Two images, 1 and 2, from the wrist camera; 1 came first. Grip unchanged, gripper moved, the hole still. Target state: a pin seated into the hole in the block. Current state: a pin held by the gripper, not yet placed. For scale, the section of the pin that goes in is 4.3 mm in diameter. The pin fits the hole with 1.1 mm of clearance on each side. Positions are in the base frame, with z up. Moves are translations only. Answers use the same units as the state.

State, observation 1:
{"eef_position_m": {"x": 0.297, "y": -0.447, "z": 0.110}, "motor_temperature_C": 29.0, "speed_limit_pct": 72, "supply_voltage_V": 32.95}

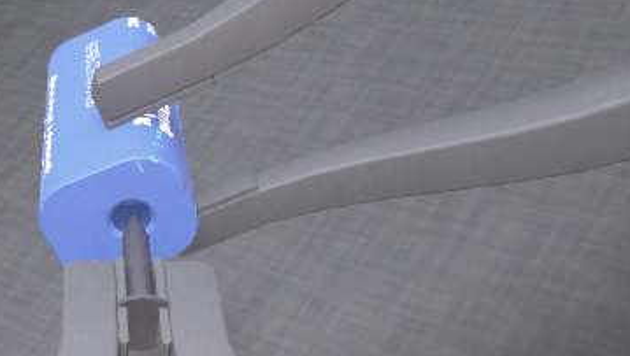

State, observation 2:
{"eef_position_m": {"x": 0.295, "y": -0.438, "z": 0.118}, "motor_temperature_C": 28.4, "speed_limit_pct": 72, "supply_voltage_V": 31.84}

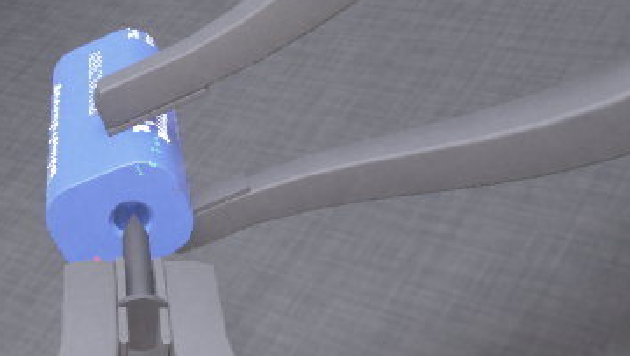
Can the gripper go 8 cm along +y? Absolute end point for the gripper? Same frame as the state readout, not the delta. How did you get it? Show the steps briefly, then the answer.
Now at {"x": 0.295, "y": -0.438, "z": 0.118}
Move by {"x": 0.000, "y": 0.080, "z": 0.000}
x: 0.295 + 0.000 = 0.295
y: -0.438 + 0.080 = -0.358
z: 0.118 + 0.000 = 0.118
Answer: {"x": 0.295, "y": -0.358, "z": 0.118}
